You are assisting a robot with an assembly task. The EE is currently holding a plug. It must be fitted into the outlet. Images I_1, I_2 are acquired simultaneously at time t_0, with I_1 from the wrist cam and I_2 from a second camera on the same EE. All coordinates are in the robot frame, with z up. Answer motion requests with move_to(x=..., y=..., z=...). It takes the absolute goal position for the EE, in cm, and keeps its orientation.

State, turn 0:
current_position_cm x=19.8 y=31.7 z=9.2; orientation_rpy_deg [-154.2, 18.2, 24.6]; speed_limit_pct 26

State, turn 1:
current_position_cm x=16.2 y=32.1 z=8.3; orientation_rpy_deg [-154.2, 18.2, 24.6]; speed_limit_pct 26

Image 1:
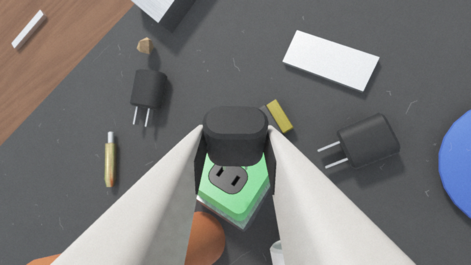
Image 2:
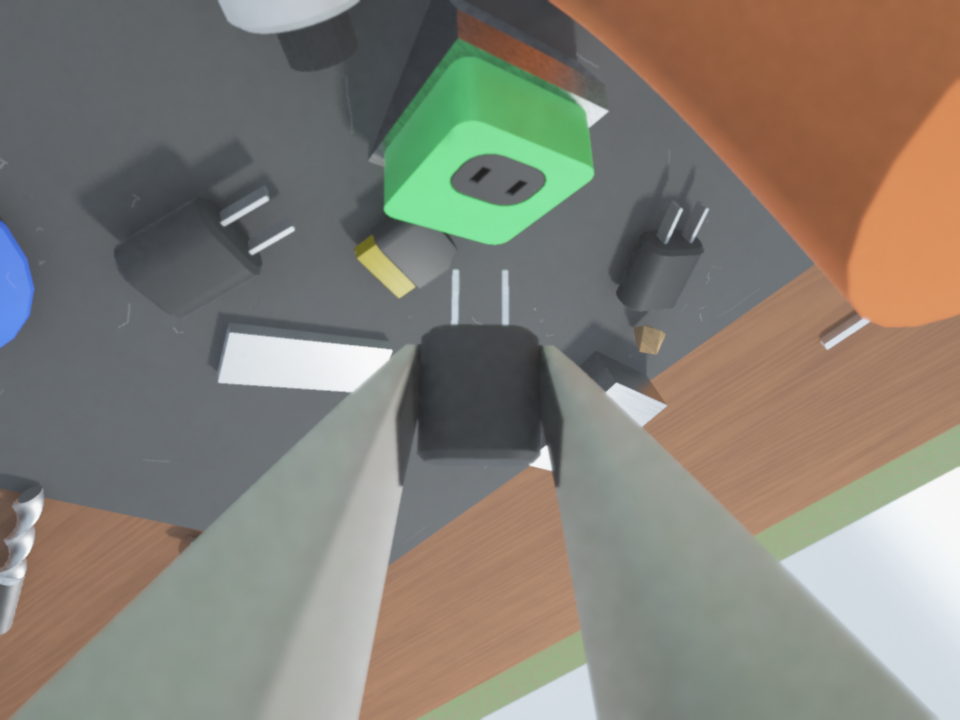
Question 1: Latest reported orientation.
[-154.2, 18.2, 24.6]
